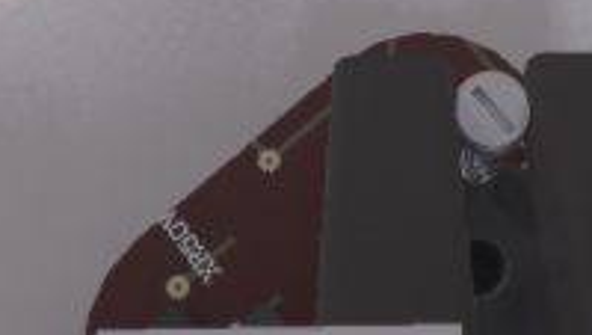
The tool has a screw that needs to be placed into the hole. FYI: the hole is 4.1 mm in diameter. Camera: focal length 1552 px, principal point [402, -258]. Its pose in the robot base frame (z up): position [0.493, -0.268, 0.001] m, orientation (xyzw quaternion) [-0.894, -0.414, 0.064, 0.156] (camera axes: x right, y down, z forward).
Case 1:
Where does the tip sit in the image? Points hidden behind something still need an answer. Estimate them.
[477, 164]
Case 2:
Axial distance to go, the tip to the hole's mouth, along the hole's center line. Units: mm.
Hard to tell from nearly end-on: probably 0 to 12 mm. A look from the side would help.
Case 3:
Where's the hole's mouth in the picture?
[479, 267]
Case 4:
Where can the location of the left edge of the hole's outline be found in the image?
[453, 267]
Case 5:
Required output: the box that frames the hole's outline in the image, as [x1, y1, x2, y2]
[453, 239, 505, 294]
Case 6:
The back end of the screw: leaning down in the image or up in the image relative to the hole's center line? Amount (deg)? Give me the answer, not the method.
Up, 9°
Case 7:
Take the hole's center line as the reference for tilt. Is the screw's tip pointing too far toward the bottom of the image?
Yes
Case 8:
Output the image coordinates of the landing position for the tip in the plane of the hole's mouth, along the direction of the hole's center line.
[476, 166]
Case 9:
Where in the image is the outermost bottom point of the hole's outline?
[479, 294]
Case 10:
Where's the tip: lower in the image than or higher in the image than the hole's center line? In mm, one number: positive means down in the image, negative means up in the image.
-8
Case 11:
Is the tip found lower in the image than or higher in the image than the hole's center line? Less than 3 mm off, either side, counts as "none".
Higher
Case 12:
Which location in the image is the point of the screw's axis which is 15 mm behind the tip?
[492, 112]
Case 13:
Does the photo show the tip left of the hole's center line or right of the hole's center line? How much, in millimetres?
0 mm
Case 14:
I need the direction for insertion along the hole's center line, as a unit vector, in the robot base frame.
[0.00, 0.00, -1.00]
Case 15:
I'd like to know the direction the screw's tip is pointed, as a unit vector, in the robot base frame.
[0.12, -0.11, -0.99]
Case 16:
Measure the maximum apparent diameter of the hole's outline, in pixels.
55 px
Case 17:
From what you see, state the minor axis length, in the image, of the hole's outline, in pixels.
52 px
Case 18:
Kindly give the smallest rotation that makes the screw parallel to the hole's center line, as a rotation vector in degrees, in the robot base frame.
[7, 7, 0]
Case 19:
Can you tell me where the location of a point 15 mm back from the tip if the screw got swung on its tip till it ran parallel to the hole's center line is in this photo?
[490, 148]
